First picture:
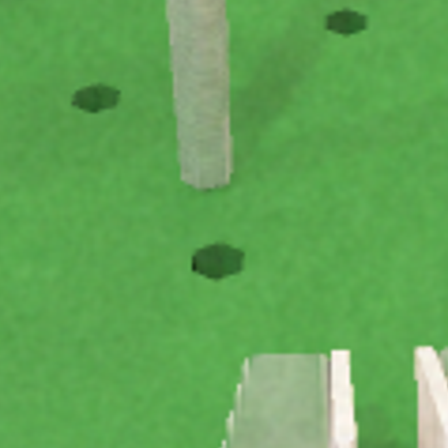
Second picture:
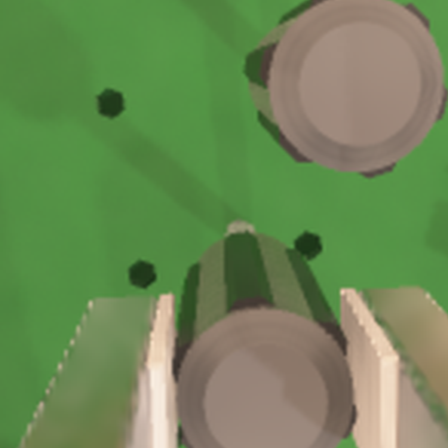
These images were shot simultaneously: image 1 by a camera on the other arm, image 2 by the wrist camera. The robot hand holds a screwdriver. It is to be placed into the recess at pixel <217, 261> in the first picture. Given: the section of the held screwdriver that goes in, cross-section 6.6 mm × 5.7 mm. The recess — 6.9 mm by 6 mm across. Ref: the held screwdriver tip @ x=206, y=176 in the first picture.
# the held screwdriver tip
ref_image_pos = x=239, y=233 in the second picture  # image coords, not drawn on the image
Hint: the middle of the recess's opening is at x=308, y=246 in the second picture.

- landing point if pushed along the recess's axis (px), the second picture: x=239, y=233
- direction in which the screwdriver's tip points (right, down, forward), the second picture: [-0.01, -0.17, 0.98]
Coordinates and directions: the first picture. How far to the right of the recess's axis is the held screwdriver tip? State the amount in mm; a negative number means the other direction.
-0.6
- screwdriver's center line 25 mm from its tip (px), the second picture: x=242, y=248
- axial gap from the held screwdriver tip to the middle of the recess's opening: 0.6 mm
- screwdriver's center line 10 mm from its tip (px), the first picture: x=202, y=109
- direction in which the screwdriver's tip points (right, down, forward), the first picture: [-0.02, 0.71, 0.70]
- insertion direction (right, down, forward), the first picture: [0.00, 0.70, 0.71]
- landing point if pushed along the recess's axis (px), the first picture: x=206, y=180
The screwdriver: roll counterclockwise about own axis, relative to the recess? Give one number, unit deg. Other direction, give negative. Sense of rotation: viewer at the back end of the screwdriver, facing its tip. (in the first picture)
-7.9
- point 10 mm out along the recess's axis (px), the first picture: x=212, y=194
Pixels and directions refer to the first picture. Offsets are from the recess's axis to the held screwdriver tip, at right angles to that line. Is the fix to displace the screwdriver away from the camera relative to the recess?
No
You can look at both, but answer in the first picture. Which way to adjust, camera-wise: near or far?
Near.
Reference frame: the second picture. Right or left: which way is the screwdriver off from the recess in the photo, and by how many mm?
Left, 15.0 mm
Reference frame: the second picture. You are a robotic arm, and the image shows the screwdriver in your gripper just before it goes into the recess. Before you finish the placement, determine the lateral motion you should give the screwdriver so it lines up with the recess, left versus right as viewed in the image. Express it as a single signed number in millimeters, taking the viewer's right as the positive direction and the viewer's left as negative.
+15.0 mm
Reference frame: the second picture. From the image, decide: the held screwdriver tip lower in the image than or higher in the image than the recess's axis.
higher
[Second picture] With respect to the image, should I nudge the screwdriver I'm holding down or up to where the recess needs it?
down
